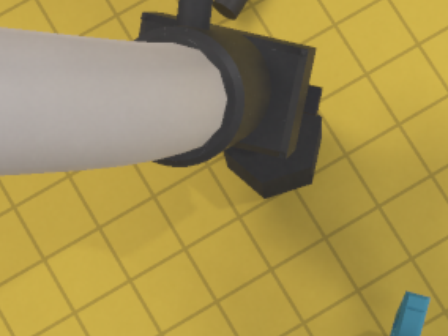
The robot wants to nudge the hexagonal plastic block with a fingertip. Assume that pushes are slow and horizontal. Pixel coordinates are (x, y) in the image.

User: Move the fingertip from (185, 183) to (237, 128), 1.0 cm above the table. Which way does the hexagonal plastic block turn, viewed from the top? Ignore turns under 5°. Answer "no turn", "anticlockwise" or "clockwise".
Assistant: clockwise
